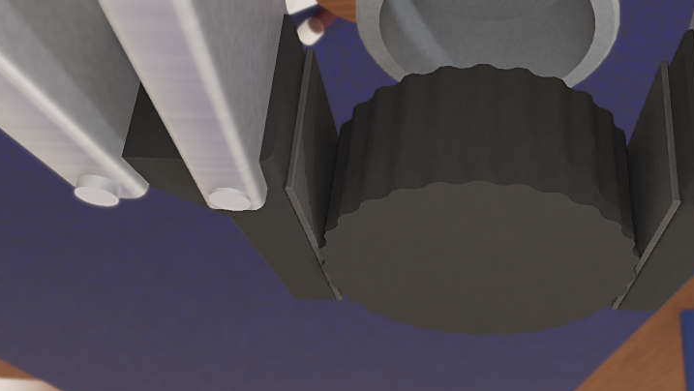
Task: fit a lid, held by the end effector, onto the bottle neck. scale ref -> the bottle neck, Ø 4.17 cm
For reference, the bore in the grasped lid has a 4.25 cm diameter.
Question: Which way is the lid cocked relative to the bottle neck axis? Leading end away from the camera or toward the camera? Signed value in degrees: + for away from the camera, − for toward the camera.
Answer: 6
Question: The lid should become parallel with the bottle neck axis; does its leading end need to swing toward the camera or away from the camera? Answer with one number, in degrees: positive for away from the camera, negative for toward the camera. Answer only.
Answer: -6
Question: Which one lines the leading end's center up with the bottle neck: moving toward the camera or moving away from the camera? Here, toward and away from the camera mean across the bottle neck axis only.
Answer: toward
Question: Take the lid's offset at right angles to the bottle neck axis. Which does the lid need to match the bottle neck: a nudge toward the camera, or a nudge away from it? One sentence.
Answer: It needs a nudge toward the camera.
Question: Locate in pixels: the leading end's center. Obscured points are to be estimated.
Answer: (481, 170)
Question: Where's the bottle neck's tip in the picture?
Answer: (486, 33)
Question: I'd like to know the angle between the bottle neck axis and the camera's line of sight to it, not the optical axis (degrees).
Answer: 49 deg
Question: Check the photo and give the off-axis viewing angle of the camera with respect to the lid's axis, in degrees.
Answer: 53 deg
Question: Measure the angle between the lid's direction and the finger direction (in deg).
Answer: 84 deg
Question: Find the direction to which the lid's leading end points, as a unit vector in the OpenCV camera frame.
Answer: [0.03, -0.88, 0.47]
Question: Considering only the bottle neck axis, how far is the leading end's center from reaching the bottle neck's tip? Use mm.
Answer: 20.3 mm
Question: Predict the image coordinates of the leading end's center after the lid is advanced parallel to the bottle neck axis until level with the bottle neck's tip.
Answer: (485, 66)
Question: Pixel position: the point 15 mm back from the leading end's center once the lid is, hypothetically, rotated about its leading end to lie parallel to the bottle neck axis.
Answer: (479, 256)
